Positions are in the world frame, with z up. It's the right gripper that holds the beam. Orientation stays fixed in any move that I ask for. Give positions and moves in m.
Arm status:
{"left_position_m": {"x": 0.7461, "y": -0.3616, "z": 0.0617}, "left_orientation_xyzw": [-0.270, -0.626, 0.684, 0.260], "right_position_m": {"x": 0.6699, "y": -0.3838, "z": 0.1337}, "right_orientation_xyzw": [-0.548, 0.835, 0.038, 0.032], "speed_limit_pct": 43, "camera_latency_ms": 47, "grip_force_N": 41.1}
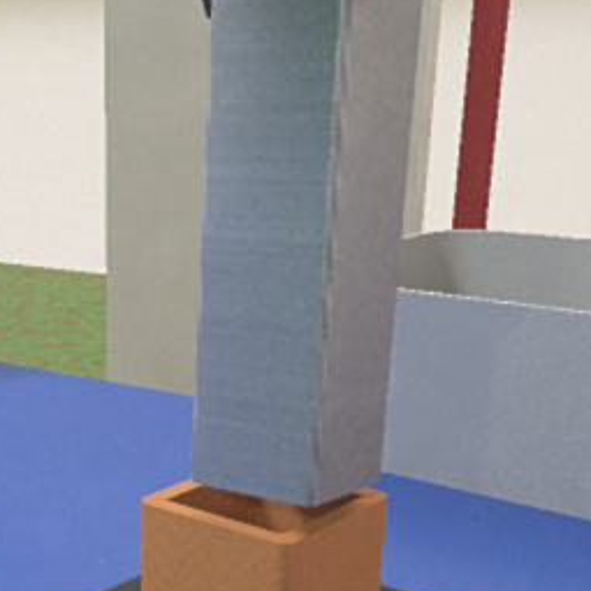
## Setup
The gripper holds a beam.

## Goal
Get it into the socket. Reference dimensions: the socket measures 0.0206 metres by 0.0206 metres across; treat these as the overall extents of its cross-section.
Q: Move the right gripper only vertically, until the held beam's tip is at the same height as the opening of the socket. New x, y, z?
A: {"x": 0.6699, "y": -0.3838, "z": 0.1297}
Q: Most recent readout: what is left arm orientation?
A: [-0.270, -0.626, 0.684, 0.260]
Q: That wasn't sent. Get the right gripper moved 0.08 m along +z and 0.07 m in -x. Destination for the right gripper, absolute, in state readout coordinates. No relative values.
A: {"x": 0.5999, "y": -0.3838, "z": 0.2137}
